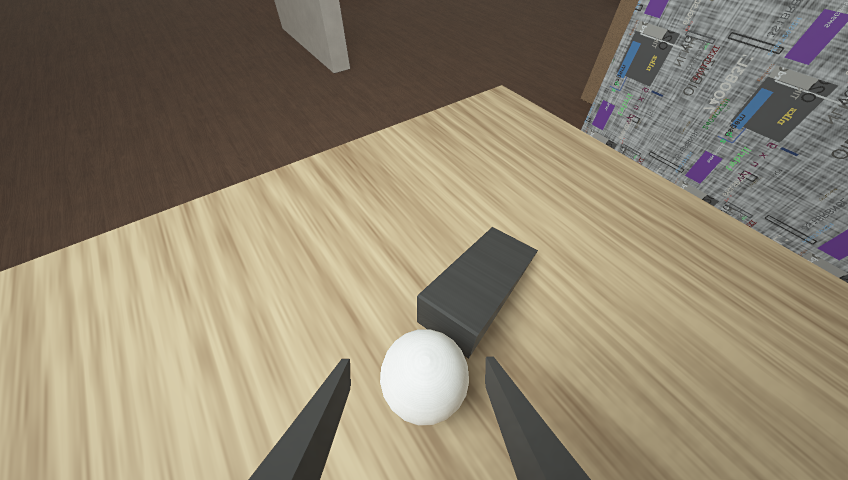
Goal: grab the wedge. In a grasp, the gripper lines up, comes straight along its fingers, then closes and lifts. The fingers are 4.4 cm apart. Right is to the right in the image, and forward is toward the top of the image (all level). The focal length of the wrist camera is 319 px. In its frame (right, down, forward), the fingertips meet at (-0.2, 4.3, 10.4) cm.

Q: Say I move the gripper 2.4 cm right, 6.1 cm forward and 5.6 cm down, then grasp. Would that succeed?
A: No.

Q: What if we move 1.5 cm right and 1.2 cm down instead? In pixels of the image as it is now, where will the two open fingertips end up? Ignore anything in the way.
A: (399, 382) and (521, 381)

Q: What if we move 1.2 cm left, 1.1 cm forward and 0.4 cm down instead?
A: (324, 343) and (447, 342)

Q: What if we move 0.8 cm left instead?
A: (325, 372) and (460, 370)

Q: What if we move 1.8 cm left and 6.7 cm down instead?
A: (336, 412) and (426, 411)

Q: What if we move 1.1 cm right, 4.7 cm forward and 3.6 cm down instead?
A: (397, 297) and (484, 296)

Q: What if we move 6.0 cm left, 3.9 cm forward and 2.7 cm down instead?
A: (242, 302) and (337, 301)

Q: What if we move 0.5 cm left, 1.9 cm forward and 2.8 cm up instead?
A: (327, 275) and (477, 274)
